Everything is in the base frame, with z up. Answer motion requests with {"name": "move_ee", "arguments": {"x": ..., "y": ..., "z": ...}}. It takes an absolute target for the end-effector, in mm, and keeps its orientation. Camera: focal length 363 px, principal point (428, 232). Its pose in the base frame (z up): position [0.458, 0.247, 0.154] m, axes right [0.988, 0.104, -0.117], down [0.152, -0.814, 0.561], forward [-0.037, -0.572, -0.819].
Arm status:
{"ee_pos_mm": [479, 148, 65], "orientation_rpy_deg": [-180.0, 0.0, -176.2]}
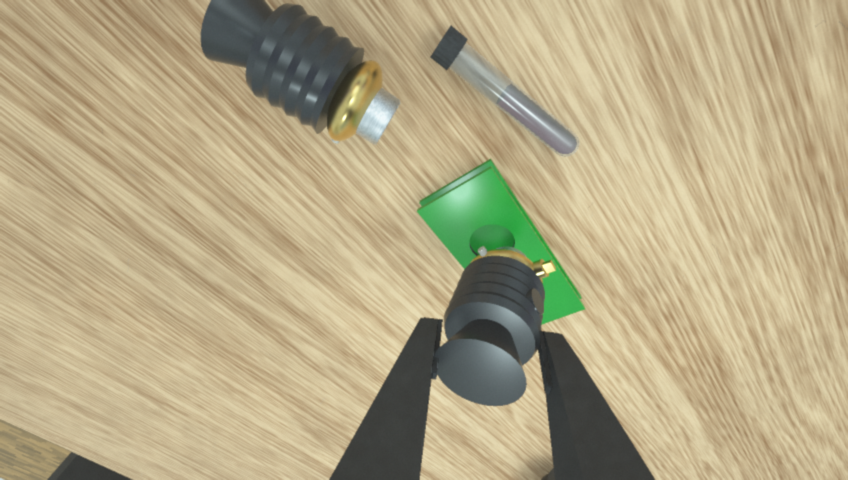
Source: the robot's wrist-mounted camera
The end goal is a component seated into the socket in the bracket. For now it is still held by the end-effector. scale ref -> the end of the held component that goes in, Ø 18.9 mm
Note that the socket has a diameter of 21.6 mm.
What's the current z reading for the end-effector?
65
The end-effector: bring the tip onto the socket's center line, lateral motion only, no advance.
{"name": "move_ee", "arguments": {"x": 472, "y": 148, "z": 65}}
